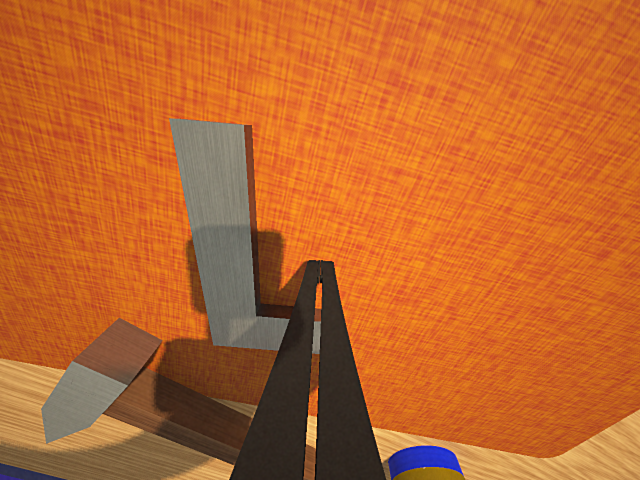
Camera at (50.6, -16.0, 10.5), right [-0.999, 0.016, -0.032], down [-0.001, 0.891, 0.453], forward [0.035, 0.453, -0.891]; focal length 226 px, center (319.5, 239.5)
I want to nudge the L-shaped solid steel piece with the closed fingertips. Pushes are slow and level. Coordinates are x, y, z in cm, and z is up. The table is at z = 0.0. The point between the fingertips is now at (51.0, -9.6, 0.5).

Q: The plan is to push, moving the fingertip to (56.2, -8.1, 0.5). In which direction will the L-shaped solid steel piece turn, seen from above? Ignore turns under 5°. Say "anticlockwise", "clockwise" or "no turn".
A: no turn
